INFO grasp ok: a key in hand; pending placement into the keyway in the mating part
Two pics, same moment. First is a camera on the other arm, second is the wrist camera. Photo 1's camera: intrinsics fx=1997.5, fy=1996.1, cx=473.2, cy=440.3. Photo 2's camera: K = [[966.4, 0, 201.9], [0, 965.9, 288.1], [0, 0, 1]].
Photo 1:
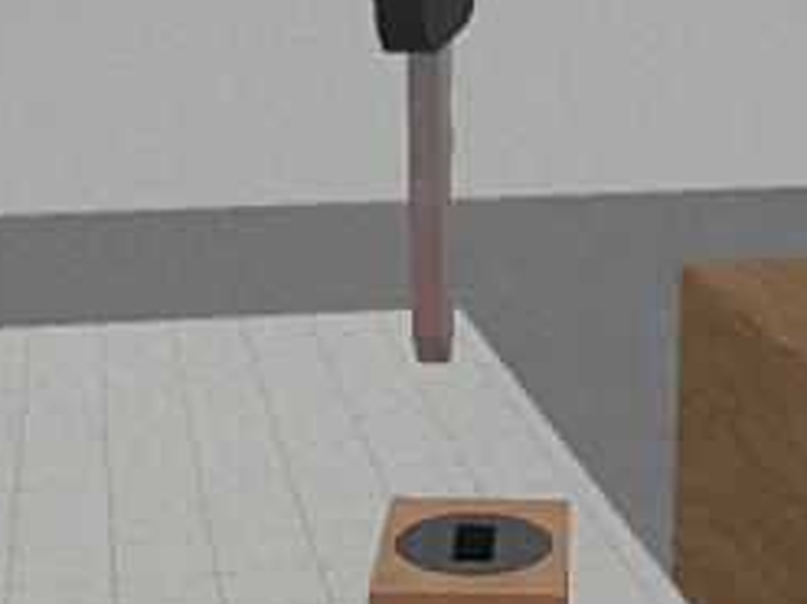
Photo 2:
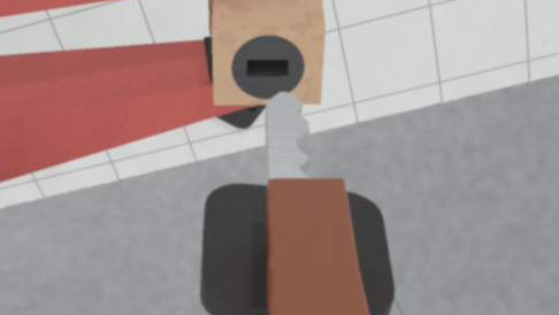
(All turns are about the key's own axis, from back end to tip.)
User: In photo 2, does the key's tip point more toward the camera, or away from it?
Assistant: Away
